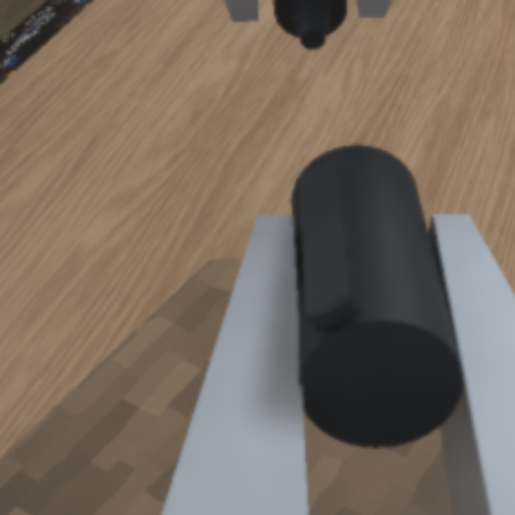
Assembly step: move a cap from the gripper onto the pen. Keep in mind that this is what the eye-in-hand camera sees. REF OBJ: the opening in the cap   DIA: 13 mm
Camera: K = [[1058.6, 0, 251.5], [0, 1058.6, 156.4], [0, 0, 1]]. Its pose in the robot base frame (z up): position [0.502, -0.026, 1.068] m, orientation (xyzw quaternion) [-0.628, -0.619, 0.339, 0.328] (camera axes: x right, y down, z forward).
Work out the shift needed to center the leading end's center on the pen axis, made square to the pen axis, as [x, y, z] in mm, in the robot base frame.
[0.4, -3.8, 1.8]

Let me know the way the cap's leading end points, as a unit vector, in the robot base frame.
[-1.00, 0.01, -0.09]

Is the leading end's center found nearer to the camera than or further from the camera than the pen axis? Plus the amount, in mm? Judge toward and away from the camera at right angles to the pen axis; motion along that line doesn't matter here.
2.2 mm further

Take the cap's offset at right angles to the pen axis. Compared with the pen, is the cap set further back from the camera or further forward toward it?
Further back

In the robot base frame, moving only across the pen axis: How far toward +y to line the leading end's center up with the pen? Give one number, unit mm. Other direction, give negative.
-3.8

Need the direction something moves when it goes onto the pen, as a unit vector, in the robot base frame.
[-0.98, 0.00, 0.21]

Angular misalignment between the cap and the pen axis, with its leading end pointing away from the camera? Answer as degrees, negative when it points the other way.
17
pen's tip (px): (313, 40)
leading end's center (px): (354, 199)
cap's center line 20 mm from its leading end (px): (367, 295)
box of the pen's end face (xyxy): [300, 30, 325, 49]
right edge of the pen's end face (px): (325, 39)
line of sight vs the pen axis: 40 deg
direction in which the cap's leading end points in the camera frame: [0.01, -0.48, 0.88]
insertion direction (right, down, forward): [-0.01, -0.72, 0.70]
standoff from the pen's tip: 28.7 mm
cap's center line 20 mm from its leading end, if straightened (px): (367, 334)
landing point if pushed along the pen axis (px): (339, 49)
